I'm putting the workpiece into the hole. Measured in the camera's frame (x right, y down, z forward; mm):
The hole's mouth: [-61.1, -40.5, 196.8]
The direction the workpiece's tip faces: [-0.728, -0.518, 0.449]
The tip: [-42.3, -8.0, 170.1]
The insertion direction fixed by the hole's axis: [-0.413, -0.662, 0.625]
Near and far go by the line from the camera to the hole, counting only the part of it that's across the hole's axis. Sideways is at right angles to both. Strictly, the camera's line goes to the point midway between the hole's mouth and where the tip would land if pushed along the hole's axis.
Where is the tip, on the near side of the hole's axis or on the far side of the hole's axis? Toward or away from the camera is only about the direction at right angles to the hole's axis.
Far side

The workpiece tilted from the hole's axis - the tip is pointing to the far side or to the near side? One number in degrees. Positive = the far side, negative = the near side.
-4.3

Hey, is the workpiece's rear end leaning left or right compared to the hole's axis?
Right
